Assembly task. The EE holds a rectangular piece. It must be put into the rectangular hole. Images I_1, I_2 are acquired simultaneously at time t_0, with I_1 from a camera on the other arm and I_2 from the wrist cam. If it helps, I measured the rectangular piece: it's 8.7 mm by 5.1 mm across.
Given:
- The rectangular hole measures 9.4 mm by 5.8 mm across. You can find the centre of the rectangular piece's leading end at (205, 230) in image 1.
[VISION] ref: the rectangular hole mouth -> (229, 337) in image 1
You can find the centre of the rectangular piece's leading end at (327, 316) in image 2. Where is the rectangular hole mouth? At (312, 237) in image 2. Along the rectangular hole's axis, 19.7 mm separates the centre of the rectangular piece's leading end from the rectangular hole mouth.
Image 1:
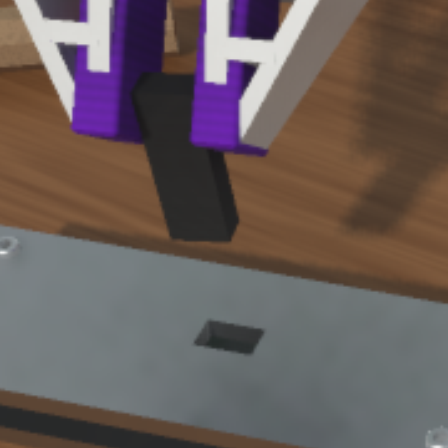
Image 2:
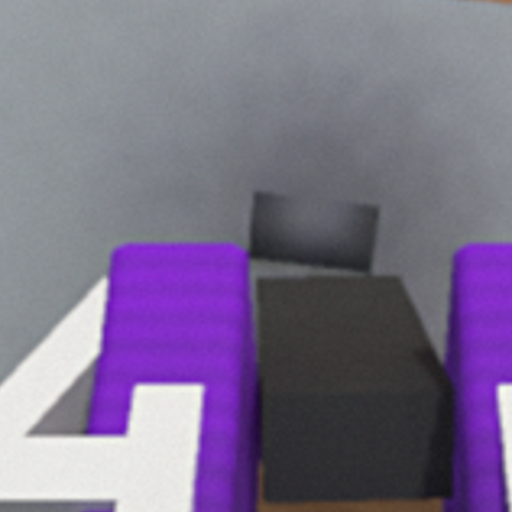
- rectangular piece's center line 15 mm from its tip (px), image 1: (183, 144)
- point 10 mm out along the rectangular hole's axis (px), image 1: (220, 287)
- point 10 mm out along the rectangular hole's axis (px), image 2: (311, 263)
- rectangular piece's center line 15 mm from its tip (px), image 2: (344, 385)
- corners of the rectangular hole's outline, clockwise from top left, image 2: (253, 191), (380, 206), (370, 282), (245, 268)
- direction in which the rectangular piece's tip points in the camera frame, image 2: [-0.07, -0.15, 0.99]
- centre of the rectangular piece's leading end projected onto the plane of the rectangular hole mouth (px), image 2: (327, 255)
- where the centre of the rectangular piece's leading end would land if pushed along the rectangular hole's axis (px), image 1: (224, 330)
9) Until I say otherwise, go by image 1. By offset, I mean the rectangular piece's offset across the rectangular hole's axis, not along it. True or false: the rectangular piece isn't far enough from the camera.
False
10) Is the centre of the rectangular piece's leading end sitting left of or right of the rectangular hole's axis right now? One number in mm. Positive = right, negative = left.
-0.5
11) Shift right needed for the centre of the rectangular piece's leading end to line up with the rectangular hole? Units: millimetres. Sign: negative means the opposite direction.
0.5
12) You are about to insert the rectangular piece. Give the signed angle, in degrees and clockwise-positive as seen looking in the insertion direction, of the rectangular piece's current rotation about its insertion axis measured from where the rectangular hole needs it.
-7°
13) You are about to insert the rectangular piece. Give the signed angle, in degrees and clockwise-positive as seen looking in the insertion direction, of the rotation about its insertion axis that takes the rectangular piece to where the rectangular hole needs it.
+7°
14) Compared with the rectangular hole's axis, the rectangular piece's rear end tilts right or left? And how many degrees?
3° left
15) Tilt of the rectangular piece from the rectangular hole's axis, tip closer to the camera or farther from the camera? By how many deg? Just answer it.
2° closer
